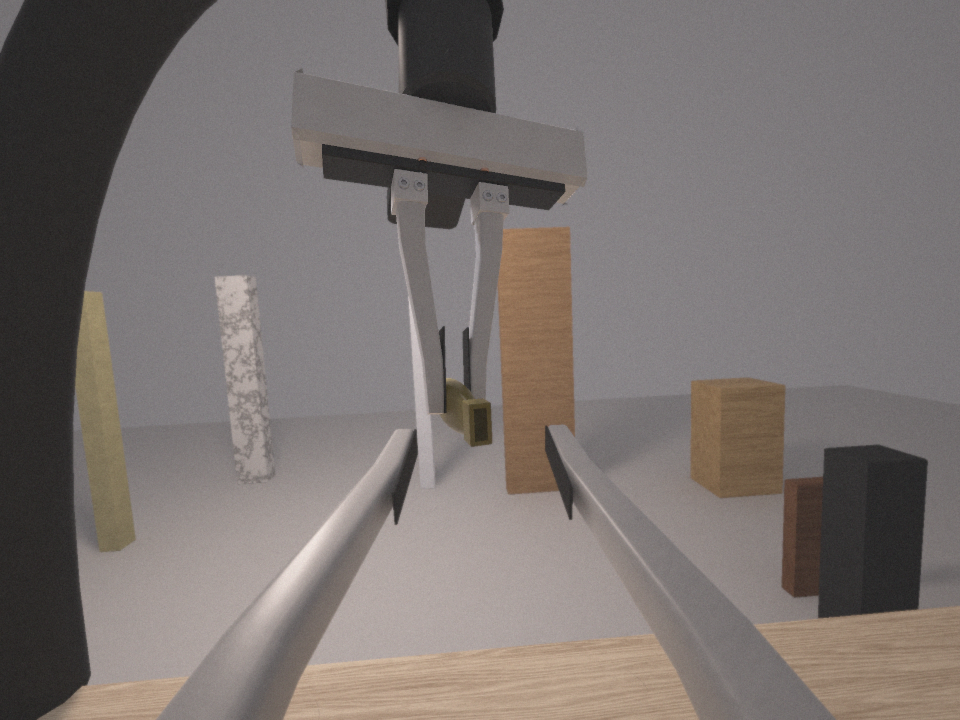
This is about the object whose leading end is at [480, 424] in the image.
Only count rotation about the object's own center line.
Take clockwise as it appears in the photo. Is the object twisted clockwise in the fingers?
No
